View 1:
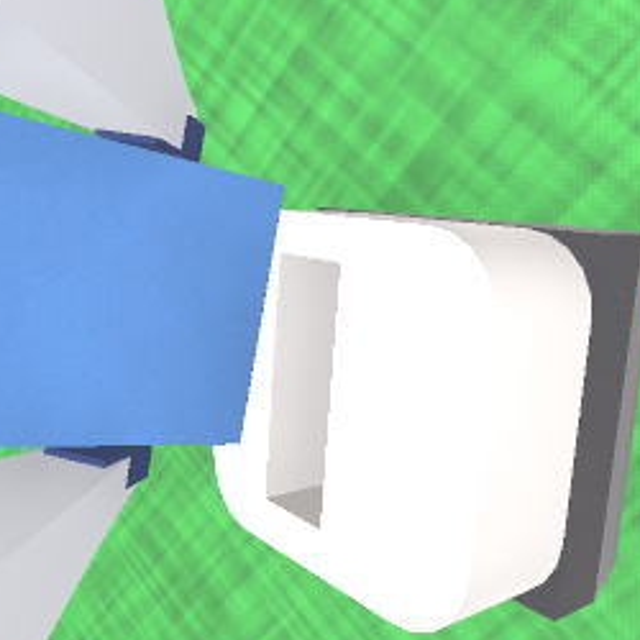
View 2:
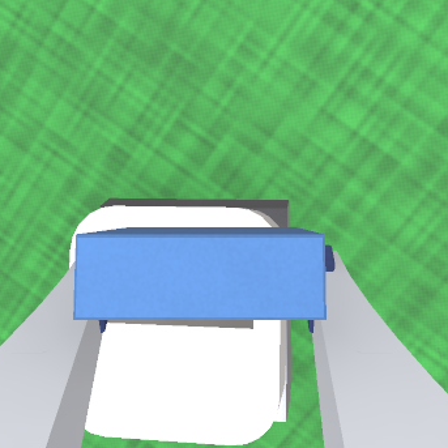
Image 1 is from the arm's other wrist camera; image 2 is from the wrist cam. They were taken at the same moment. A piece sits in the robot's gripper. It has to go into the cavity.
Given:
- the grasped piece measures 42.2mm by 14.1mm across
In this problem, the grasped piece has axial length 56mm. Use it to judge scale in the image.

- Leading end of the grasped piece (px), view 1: (238, 309)
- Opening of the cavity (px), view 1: (300, 388)
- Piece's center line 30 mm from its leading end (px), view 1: (72, 289)
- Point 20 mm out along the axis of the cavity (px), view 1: (195, 403)
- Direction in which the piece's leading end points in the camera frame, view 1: [0.77, 0.10, 0.63]
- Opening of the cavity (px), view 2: (172, 296)
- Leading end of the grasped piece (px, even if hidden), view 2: (212, 254)
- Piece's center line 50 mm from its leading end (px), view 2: (201, 273)
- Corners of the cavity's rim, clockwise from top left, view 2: (96, 265), (253, 270), (253, 328), (93, 322)
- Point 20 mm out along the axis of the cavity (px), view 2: (151, 307)
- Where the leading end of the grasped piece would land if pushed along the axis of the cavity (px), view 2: (216, 253)
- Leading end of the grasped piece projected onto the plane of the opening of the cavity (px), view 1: (262, 308)
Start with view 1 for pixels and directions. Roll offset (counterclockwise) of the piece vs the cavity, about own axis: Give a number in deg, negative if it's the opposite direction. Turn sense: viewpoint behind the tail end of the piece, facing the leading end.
1
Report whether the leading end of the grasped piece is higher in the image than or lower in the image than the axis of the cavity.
Higher
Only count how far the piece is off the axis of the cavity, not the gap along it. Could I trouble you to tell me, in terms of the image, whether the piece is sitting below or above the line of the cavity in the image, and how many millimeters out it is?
Above, 13.9 mm
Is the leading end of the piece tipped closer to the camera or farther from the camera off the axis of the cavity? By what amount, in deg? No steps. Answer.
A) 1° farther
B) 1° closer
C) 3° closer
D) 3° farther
D
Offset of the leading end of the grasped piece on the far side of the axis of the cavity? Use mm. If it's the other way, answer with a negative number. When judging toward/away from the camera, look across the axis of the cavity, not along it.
8.1
